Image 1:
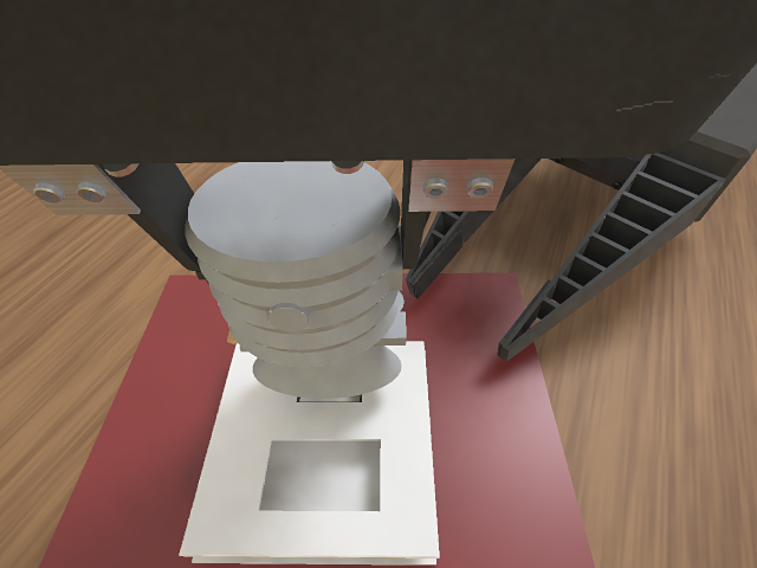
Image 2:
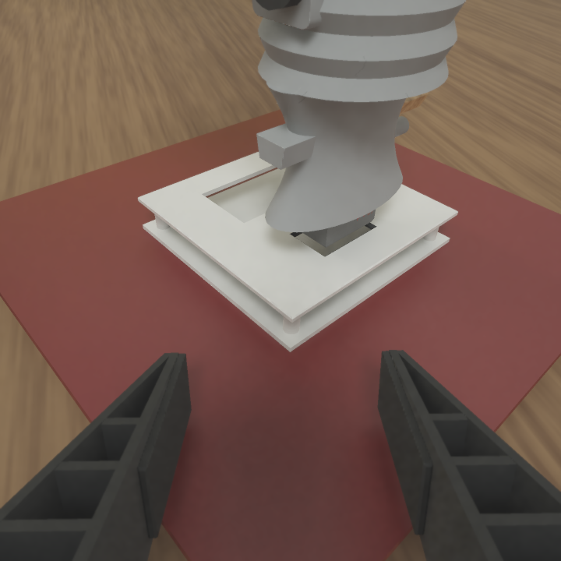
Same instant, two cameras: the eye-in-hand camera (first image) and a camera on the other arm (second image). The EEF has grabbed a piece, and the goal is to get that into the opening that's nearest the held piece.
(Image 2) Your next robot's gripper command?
It's lined up and straight, so push it straight in.
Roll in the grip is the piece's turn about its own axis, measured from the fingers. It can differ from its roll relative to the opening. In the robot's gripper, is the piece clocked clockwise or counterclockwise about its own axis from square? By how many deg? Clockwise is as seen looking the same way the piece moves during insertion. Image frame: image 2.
0°
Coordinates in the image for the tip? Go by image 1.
[330, 381]
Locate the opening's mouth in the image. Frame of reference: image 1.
[330, 384]
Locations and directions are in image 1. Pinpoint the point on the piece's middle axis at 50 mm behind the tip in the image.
[313, 302]
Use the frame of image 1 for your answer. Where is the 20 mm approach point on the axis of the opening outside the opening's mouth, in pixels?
[325, 357]
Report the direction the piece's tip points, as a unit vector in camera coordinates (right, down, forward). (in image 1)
[0.02, 0.66, 0.75]
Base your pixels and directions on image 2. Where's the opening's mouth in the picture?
[333, 230]
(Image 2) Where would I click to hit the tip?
[334, 225]
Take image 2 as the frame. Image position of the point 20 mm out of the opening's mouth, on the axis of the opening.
[340, 176]
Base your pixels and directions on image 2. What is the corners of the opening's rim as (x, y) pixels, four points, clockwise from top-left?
[293, 234], [342, 208], [373, 226], [324, 254]
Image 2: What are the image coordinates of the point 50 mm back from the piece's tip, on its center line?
[353, 67]
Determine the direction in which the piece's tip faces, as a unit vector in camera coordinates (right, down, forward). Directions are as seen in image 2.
[-0.03, 0.76, 0.65]
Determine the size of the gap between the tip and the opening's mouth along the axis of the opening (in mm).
2.0 mm
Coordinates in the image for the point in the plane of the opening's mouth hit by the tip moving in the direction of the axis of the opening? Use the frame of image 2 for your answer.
[333, 230]
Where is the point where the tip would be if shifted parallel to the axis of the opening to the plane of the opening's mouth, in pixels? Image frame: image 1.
[330, 384]
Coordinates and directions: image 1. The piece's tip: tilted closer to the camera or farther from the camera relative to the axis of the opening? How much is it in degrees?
0°
